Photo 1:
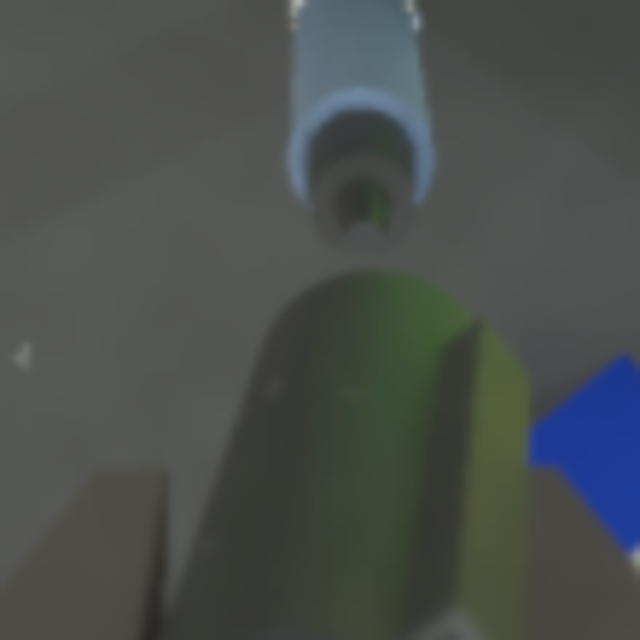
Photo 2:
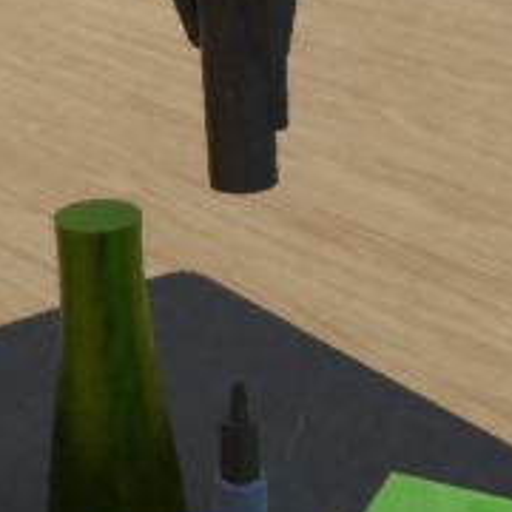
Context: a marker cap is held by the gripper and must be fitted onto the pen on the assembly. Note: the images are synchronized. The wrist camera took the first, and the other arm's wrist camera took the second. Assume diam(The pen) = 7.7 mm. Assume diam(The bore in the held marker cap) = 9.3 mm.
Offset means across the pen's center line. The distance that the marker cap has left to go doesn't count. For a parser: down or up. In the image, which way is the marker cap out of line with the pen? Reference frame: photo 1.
up

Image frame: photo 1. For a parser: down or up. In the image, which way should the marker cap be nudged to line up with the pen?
down

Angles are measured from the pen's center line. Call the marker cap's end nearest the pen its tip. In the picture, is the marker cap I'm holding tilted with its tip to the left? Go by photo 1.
No
